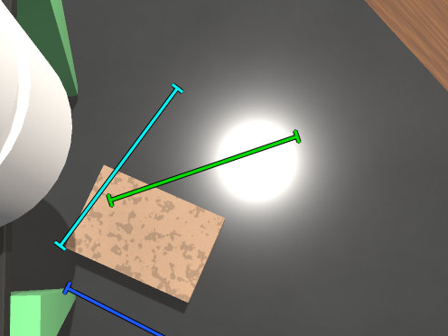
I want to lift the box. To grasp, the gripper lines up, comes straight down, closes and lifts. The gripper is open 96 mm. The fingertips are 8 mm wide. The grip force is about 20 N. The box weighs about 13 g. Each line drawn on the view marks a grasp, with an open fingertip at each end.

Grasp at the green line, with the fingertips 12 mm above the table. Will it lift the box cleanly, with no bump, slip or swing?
No.
